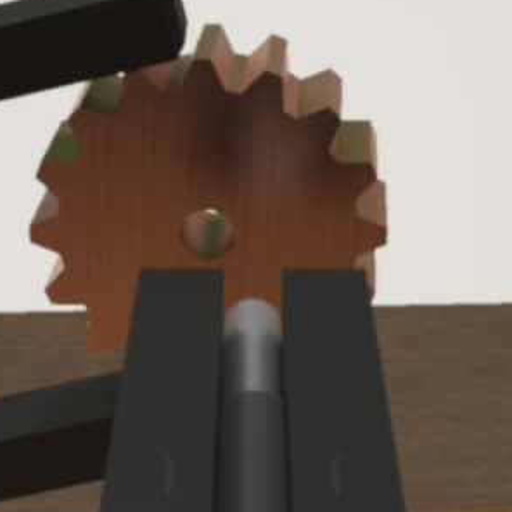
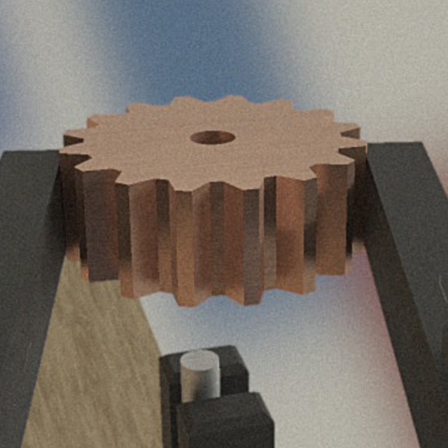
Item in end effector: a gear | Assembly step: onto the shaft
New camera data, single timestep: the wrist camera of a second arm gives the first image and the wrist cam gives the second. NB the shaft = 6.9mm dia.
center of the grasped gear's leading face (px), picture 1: (207, 235)
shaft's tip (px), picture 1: (252, 324)
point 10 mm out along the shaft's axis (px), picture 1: (252, 293)
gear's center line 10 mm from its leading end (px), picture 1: (212, 209)
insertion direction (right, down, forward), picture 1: [0.00, 0.41, -0.91]
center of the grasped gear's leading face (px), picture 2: (214, 242)
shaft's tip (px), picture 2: (199, 360)
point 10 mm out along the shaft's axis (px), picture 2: (198, 311)
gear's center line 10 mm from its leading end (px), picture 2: (213, 185)
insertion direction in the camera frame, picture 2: [0.02, 0.91, 0.41]
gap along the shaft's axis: 26.2 mm
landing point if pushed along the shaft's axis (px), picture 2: (217, 376)
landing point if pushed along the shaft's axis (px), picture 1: (201, 312)
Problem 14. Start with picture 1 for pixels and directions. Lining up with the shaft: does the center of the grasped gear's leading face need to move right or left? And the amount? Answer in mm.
6.2 mm right
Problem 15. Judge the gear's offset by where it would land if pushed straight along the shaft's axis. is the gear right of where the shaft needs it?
no
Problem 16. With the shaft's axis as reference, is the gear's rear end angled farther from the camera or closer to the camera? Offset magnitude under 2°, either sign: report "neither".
neither
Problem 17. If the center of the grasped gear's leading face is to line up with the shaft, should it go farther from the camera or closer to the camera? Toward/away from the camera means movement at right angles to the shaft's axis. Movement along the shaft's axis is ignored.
farther
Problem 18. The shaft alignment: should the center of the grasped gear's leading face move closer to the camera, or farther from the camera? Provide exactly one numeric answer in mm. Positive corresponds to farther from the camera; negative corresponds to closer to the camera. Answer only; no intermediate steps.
1.4
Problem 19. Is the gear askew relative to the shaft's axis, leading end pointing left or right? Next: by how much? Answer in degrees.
3° left
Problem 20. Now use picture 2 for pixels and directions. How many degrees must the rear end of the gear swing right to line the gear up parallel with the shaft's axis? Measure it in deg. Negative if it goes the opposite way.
0
